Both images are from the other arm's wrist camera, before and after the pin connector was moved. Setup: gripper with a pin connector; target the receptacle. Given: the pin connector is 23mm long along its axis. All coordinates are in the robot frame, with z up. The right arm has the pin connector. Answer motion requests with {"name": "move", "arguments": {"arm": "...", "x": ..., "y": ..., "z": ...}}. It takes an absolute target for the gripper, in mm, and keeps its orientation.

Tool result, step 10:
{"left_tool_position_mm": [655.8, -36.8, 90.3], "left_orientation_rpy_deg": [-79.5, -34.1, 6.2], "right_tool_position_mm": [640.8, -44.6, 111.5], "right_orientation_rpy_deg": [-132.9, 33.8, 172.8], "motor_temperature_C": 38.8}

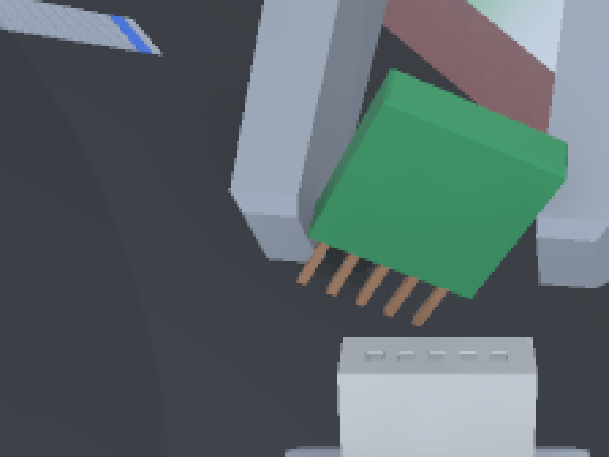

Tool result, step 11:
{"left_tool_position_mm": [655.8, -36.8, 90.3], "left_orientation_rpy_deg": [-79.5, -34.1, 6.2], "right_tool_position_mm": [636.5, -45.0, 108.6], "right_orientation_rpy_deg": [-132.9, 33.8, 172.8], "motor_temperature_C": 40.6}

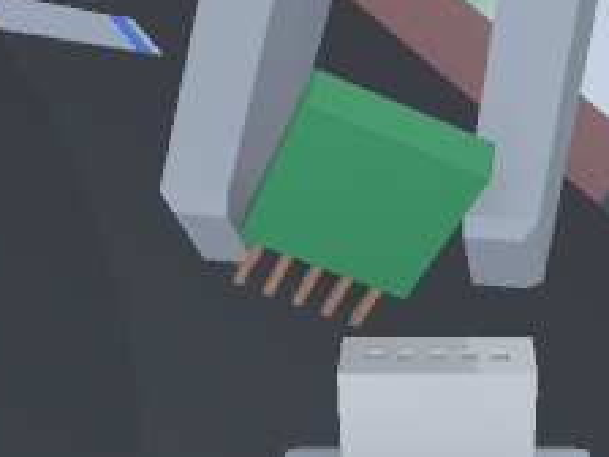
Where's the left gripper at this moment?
[655.8, -36.8, 90.3]
